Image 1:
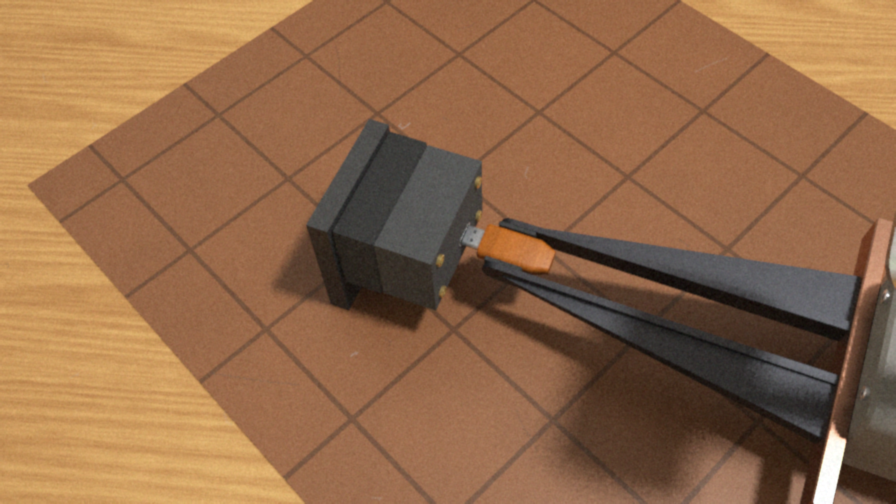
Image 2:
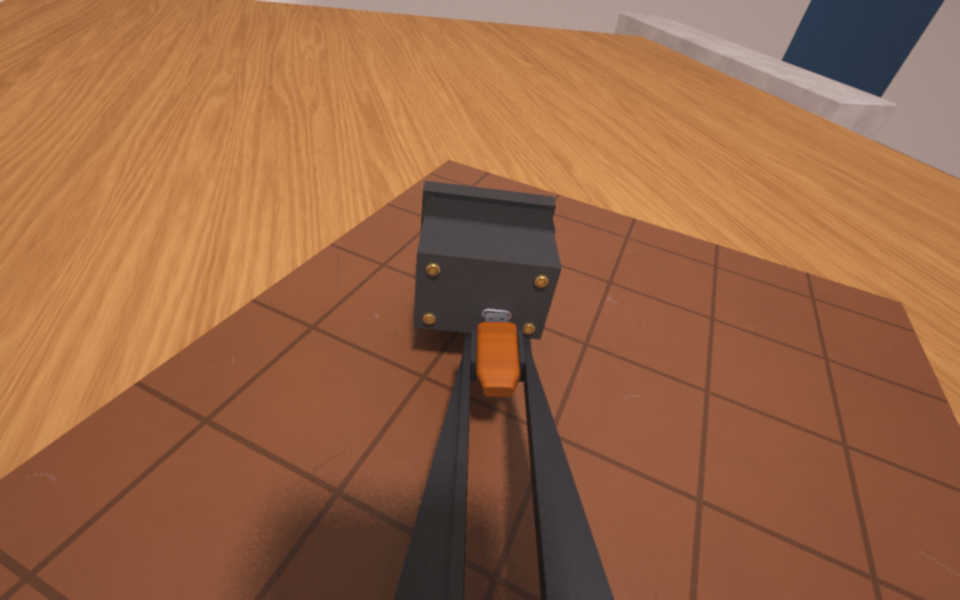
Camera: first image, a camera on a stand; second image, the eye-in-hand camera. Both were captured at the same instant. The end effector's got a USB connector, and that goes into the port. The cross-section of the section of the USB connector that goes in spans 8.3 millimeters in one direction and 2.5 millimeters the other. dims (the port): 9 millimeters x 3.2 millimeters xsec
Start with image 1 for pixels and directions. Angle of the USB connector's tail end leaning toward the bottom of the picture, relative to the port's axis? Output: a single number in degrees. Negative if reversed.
0.0
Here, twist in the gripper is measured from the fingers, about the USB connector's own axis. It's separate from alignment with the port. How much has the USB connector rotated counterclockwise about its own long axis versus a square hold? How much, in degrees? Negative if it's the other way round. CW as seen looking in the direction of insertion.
0.0
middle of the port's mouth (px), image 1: [464, 234]
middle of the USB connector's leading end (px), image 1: [465, 234]
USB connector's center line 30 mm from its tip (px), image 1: [542, 259]
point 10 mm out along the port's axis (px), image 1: [490, 242]
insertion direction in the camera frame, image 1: [-0.92, -0.31, 0.23]
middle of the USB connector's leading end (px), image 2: [496, 315]
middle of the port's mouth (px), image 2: [496, 314]
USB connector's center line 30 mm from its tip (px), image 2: [498, 382]
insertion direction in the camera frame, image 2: [0.01, -0.64, 0.77]
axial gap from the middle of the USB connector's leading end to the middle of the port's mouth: 0.2 mm
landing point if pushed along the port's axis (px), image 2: [496, 314]
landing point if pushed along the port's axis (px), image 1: [464, 234]
